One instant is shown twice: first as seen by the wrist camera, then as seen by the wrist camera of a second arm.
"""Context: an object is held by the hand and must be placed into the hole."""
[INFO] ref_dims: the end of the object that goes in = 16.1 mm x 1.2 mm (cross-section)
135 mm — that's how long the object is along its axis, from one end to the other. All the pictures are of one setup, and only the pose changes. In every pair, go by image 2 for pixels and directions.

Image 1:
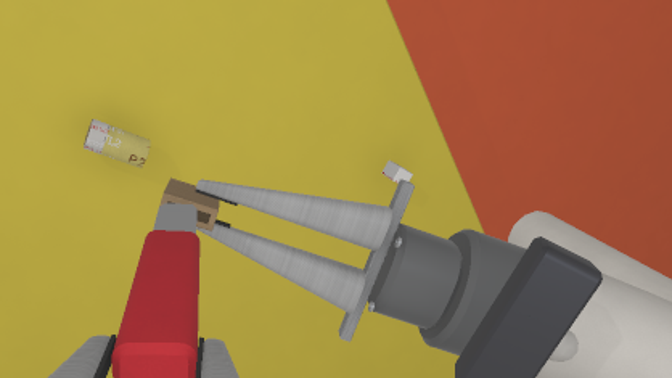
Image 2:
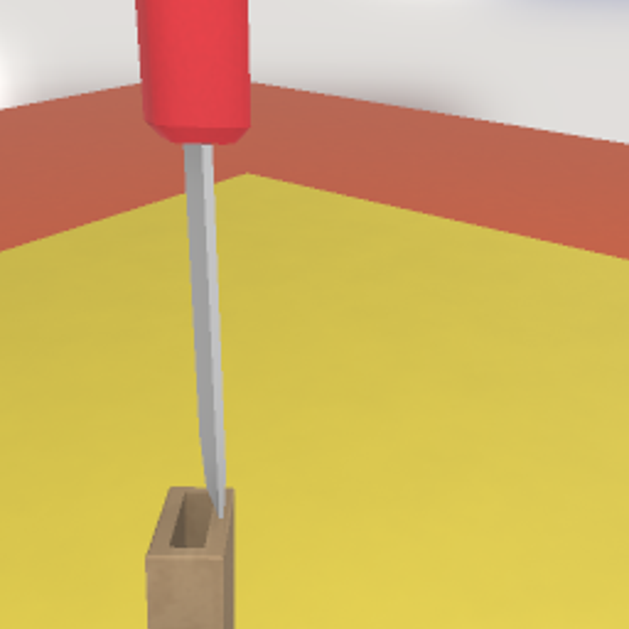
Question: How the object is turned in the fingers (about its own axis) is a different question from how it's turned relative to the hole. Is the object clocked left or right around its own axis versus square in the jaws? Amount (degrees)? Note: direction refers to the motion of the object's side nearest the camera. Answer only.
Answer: 0.0°

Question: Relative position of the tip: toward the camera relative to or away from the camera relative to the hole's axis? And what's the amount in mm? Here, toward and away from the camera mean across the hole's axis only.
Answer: away, 4.6 mm

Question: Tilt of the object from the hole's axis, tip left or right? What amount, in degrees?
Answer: right, 2.0°
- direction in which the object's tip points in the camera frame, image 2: [-0.03, 0.90, 0.43]
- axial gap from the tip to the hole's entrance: 0.7 mm

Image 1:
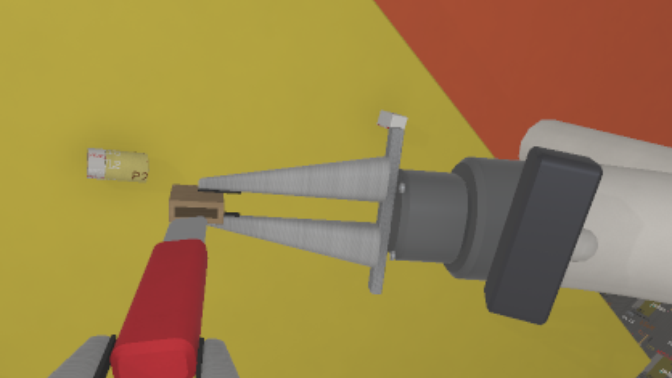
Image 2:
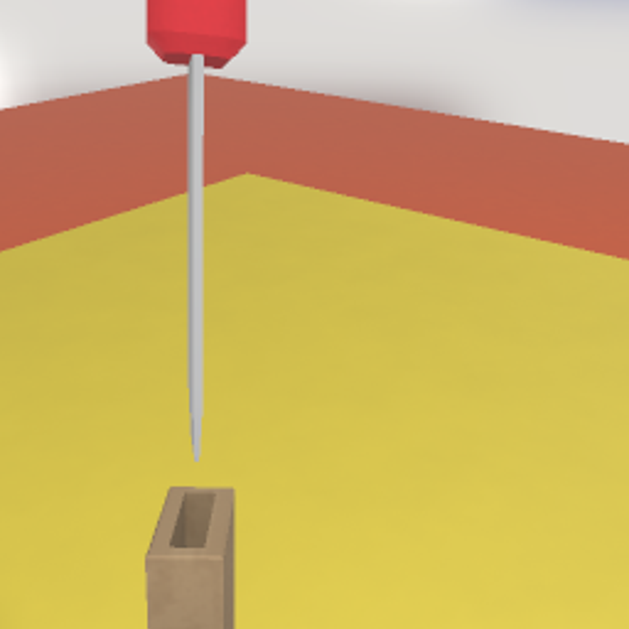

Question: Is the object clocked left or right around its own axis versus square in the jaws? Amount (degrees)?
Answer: right, 9.0°

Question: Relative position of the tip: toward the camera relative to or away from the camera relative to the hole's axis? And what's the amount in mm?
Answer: away, 2.9 mm

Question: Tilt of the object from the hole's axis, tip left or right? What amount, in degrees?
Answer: left, 1.0°
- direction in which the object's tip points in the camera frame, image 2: [-0.07, 0.94, 0.34]
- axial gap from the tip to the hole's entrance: 10.0 mm

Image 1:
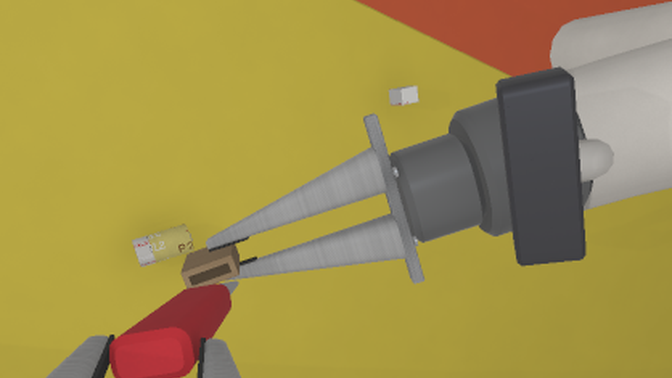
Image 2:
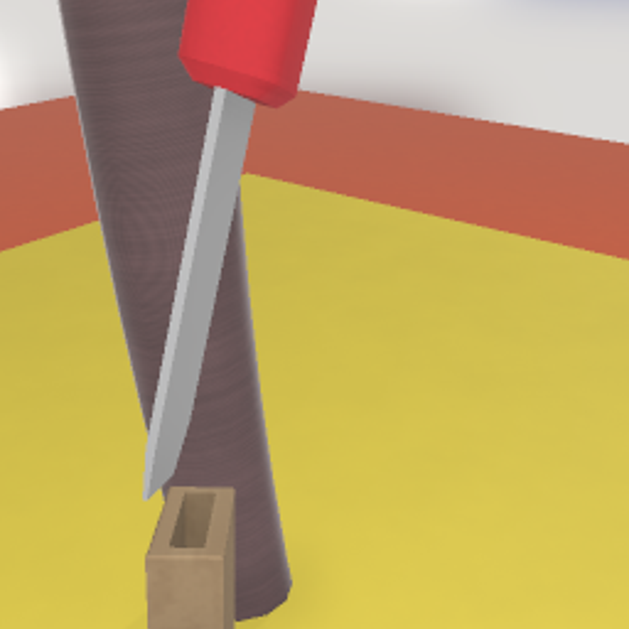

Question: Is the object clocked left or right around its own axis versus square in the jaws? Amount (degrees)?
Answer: right, 12.7°

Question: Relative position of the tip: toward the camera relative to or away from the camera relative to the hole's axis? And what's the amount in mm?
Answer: toward, 4.5 mm

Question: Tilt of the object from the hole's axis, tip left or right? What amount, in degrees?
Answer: left, 12.0°
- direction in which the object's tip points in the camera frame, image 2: [-0.26, 0.91, 0.33]
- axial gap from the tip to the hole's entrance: 7.1 mm

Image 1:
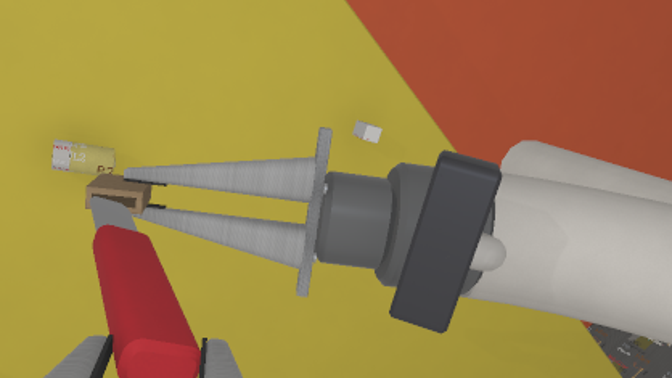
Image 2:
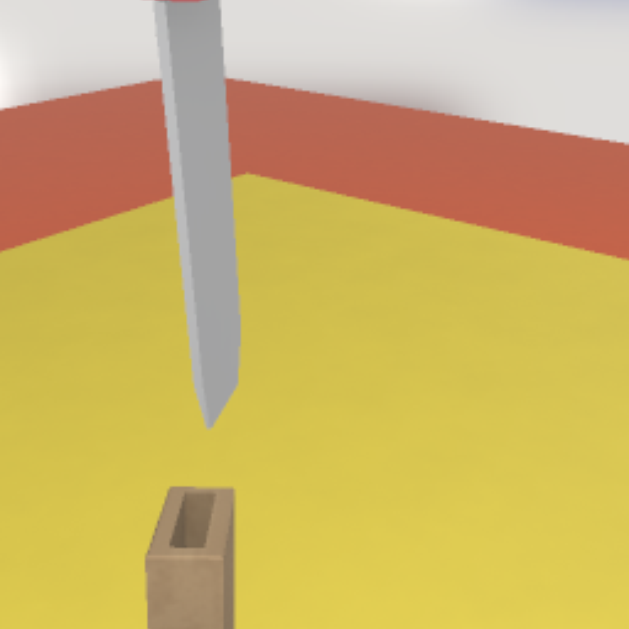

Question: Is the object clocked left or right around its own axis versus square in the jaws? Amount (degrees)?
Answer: left, 17.9°

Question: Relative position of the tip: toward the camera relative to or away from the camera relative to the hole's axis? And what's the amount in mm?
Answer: toward, 0.8 mm

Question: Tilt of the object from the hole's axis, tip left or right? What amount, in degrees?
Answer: right, 4.0°
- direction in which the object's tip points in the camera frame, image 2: [-0.04, 0.78, 0.62]
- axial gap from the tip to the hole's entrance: 17.7 mm

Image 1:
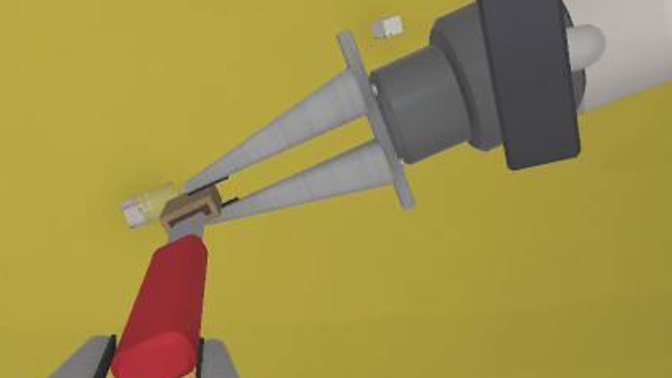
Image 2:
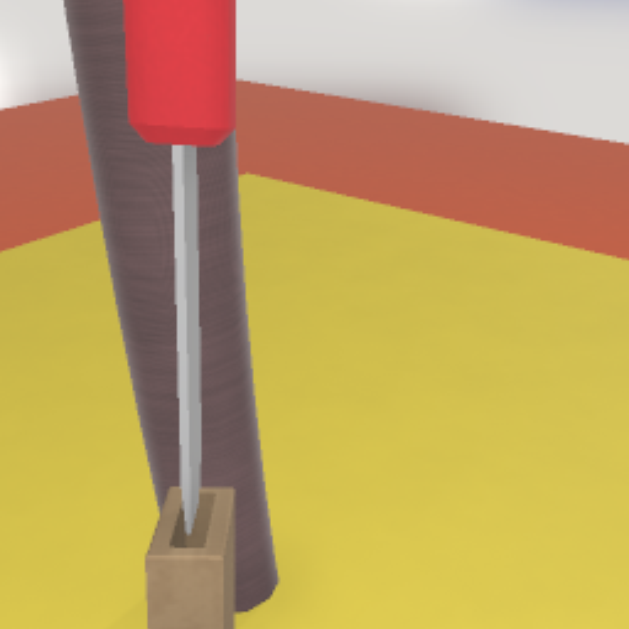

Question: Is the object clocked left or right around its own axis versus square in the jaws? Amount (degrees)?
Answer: right, 28.9°

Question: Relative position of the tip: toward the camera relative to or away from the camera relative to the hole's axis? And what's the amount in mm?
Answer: away, 0.2 mm

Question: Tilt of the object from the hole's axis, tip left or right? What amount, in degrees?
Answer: right, 0.1°
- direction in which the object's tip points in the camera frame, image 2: [-0.06, 0.92, 0.39]
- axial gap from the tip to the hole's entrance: 0.2 mm
